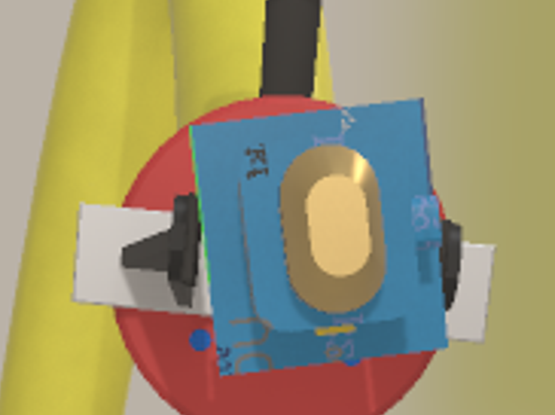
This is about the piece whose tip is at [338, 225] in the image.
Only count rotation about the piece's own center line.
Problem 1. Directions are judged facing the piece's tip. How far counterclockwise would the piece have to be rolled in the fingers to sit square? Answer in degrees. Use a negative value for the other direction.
-12
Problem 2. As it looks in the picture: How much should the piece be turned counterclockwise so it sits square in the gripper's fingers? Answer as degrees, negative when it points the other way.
-12
